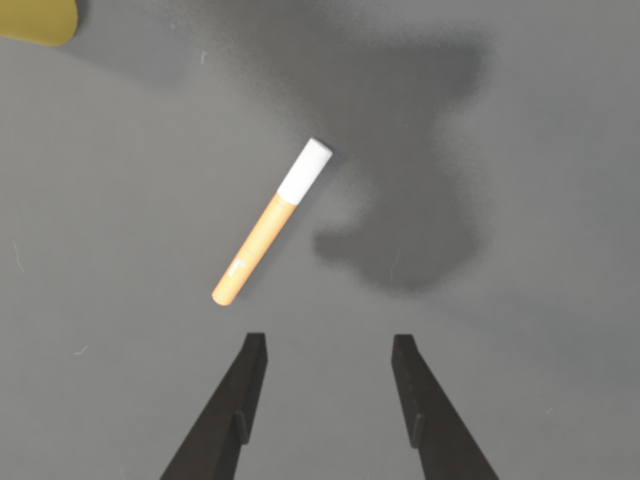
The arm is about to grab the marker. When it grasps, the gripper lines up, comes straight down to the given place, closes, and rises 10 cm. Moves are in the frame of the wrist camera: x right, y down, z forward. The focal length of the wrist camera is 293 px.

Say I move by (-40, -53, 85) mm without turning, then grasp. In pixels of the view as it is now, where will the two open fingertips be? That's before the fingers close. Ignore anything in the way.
(233, 228) and (306, 228)

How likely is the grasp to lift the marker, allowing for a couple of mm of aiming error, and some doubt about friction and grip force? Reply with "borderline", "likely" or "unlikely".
borderline
